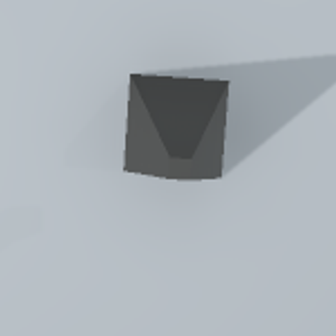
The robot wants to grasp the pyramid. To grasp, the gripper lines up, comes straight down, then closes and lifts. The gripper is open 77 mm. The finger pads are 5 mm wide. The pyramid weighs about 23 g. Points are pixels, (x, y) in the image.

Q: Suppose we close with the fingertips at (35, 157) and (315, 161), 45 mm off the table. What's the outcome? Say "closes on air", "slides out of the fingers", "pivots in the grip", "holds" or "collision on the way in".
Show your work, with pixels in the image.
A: Way in: clear.
The fingers overlap it by 15 mm from their tips.
Width at the pads: 11 mm
Once gripped, the pads press on it about 15° from head-on.
Weight: about 23 g
Center of mass: (177, 136), 1 mm horizontally from the middle of where it's gripped
The pads can hold that.
Answer: holds
